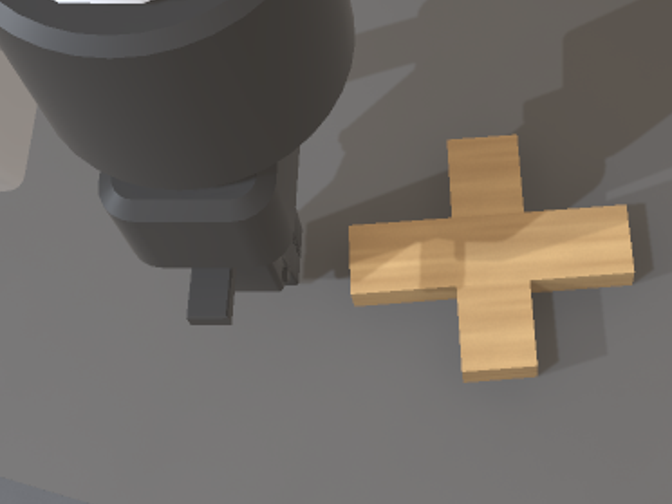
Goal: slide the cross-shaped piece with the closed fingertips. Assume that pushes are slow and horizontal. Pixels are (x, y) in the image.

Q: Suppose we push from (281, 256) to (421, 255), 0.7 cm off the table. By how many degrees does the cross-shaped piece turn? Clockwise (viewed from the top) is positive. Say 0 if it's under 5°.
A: 0

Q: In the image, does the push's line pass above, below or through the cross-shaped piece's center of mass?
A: Through it

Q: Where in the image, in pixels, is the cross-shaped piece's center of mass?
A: (490, 255)

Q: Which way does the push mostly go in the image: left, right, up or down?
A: right
